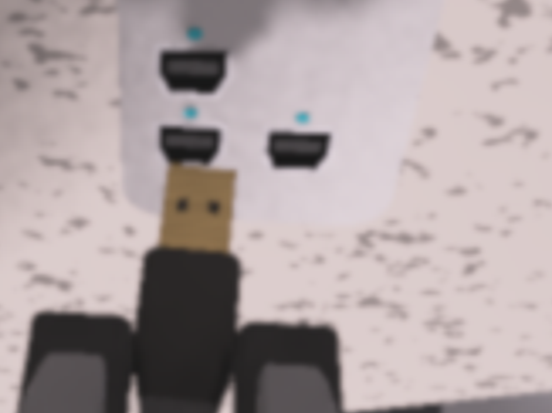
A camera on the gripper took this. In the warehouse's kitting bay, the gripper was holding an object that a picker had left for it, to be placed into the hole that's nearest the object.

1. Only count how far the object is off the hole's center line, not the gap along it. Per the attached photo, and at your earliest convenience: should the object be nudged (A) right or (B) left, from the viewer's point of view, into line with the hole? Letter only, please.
B
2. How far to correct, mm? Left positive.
2 mm
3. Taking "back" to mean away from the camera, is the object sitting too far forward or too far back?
too far back
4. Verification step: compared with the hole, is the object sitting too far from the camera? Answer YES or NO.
YES
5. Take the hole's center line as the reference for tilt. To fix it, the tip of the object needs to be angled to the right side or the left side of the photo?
It needs to be angled to the left side.
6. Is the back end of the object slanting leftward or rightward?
It slants leftward.
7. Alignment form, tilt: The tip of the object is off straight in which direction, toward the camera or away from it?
The tip is off straight by 5° toward the camera.
